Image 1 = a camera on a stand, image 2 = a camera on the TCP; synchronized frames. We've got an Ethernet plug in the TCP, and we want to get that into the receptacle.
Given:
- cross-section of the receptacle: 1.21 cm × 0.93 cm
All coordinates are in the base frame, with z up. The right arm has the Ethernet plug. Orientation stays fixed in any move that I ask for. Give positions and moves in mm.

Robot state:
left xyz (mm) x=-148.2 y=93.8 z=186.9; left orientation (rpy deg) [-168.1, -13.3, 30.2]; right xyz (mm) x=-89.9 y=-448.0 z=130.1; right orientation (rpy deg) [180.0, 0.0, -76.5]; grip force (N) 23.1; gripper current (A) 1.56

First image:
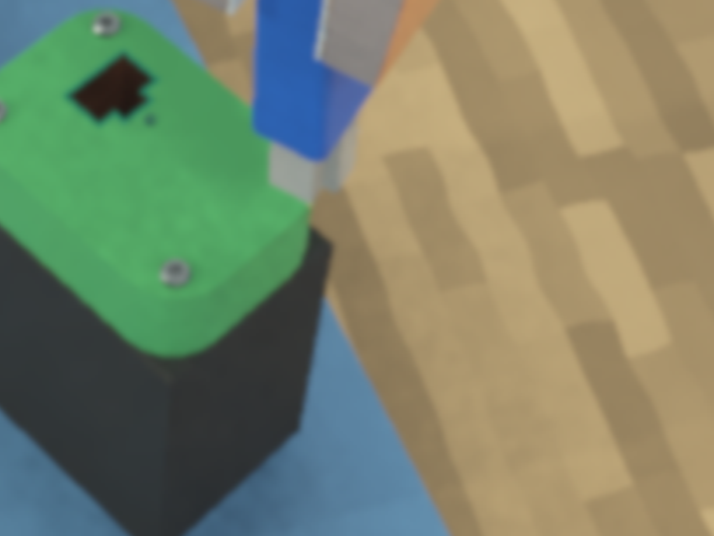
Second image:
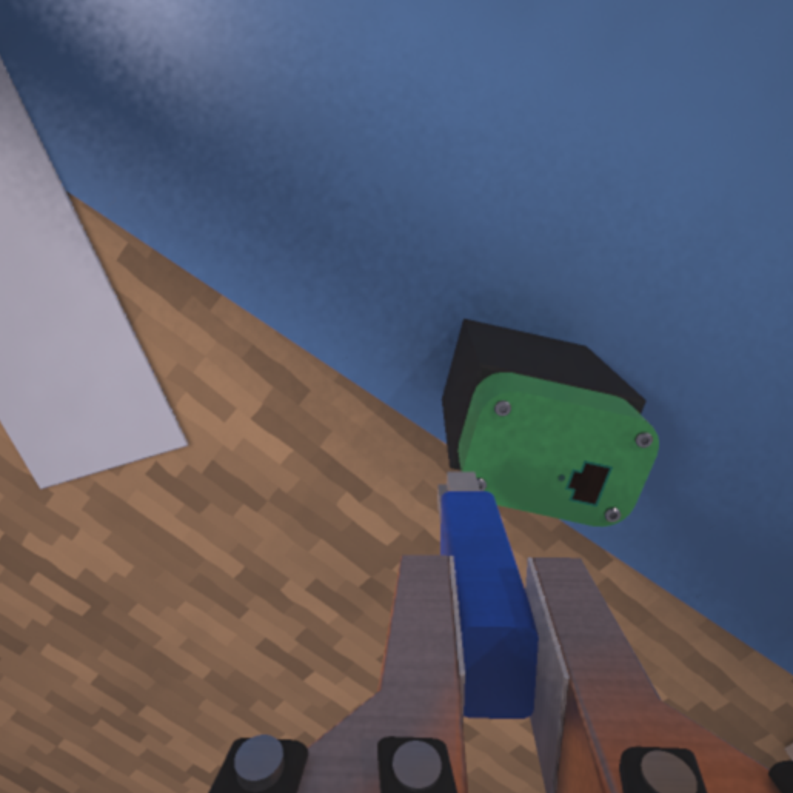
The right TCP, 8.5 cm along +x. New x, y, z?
x=-4.9 y=-448.0 z=130.1
